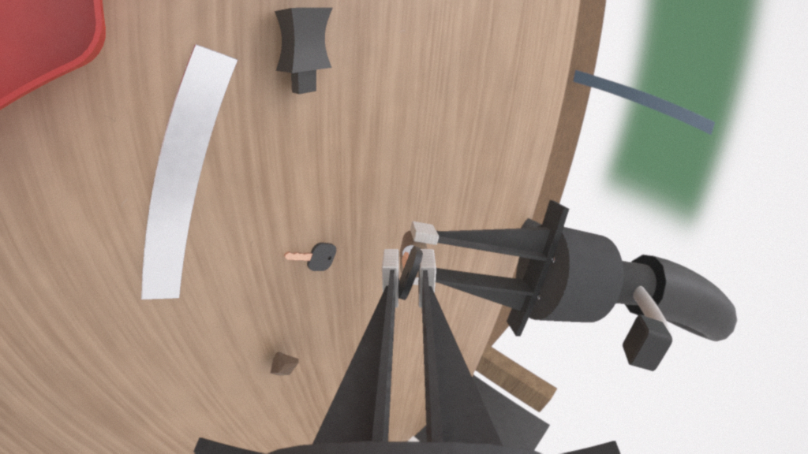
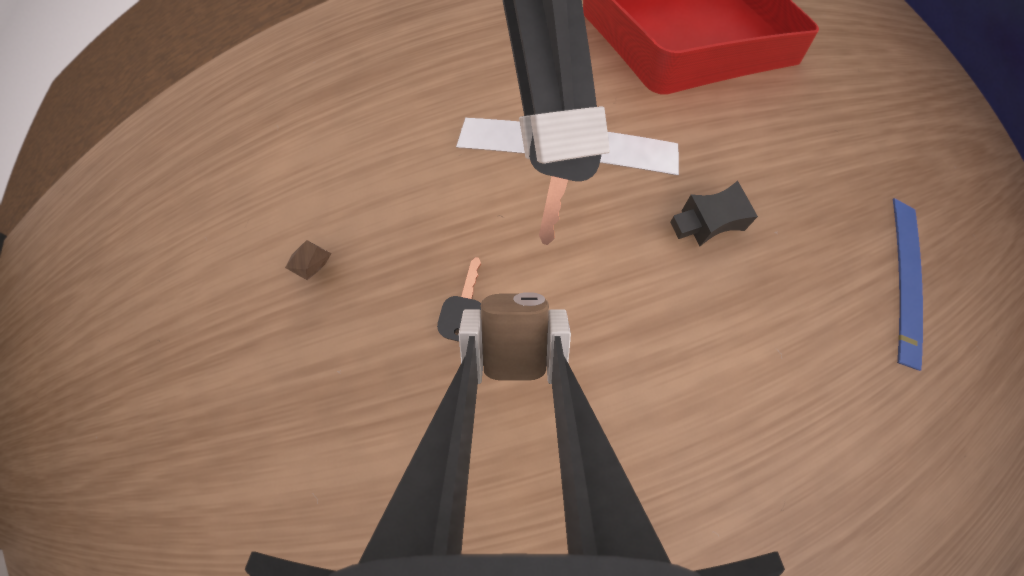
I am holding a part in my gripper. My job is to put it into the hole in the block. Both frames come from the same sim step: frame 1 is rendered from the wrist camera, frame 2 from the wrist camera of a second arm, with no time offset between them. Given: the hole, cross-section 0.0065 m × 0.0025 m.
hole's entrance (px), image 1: (411, 253)
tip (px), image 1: (405, 255)
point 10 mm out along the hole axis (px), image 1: (412, 259)
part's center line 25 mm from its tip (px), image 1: (407, 265)
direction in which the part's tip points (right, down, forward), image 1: [-0.06, -0.13, 0.99]
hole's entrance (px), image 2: (529, 298)
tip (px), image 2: (545, 243)
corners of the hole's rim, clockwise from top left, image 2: (520, 297), (537, 297), (537, 300), (520, 300)
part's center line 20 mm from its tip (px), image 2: (556, 193)
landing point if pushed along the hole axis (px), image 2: (544, 292)
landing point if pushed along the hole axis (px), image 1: (404, 243)
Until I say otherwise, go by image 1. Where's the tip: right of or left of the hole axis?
left
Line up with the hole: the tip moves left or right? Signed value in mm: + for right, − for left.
4.4
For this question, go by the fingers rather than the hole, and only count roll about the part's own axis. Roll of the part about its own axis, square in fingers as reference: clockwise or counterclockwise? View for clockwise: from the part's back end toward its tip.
clockwise
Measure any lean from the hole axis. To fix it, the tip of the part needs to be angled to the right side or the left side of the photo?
It needs to be angled to the right side.
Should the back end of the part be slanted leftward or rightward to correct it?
It should be slanted leftward.
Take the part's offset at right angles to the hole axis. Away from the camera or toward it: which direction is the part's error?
Toward the camera.
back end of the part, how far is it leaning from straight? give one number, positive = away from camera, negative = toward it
-10°
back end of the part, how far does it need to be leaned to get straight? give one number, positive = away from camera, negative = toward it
+10°
